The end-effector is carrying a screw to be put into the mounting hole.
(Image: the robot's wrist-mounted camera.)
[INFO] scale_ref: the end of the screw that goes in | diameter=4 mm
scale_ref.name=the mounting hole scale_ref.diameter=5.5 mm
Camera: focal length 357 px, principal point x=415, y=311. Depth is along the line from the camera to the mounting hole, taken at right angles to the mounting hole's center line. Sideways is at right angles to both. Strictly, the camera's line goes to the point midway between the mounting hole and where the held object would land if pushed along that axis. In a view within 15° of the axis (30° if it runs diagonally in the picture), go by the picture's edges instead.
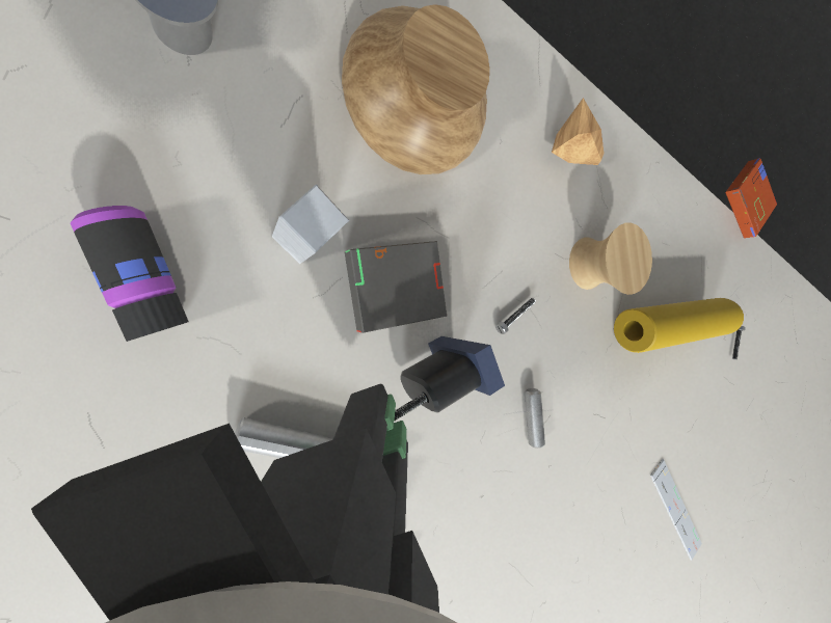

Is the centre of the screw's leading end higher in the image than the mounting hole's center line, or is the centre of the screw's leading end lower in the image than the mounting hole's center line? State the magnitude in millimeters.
0.1 mm higher
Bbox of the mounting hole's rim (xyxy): [422, 391, 429, 402]
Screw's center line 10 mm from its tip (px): x=405, y=409
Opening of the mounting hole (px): x=425, y=397
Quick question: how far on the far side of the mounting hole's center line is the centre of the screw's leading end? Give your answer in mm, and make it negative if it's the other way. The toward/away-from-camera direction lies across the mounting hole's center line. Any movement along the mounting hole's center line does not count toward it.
-2.5
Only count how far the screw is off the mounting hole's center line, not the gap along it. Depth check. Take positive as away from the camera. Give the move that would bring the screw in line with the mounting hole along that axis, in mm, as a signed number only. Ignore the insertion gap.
+2.5
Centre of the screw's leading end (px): x=424, y=397
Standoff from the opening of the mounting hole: 1.1 mm
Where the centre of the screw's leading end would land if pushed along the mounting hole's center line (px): x=426, y=396
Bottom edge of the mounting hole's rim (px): x=428, y=402
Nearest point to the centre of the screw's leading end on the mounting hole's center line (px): x=423, y=398
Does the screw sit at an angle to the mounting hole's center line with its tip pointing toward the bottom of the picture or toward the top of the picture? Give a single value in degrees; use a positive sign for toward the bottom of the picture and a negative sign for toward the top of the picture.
-0.3
